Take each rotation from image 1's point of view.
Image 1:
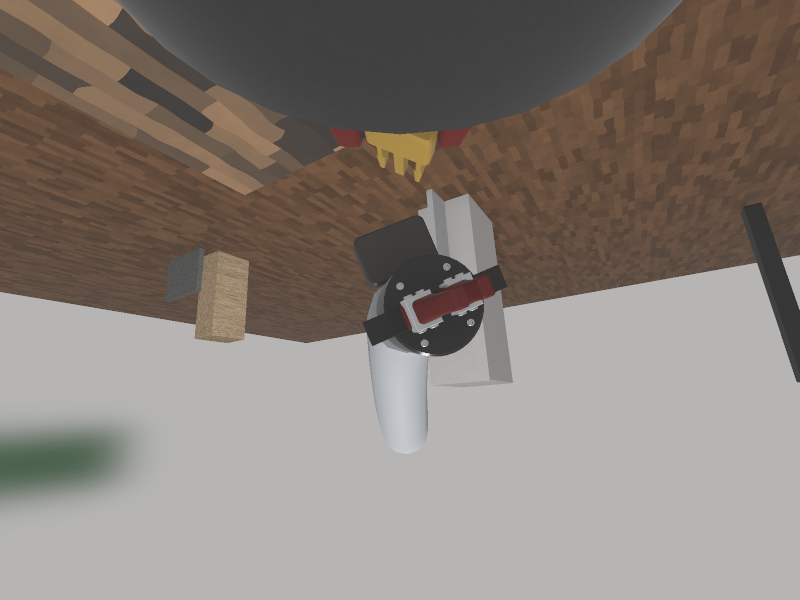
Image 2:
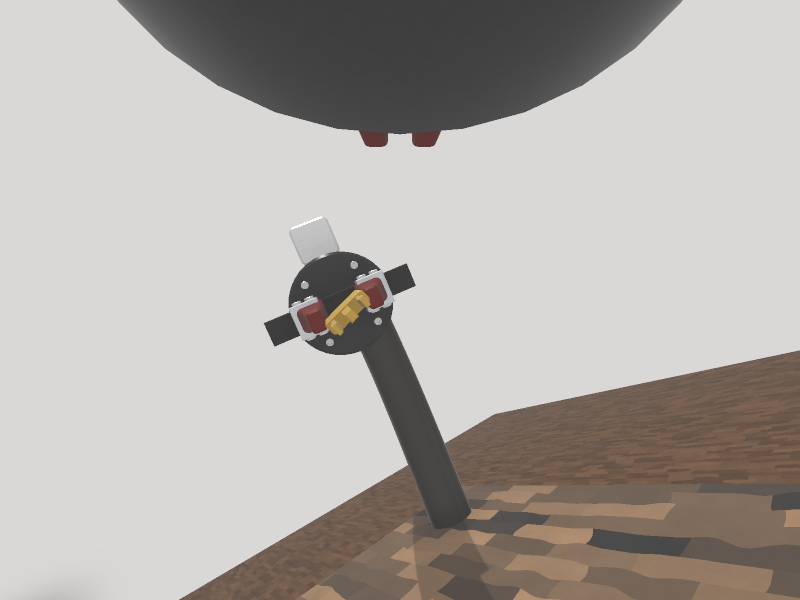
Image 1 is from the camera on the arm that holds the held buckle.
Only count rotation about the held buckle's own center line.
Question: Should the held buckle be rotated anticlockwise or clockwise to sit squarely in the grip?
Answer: anticlockwise
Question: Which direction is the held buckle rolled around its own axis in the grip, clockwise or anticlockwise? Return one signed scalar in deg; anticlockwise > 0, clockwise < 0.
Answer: -22
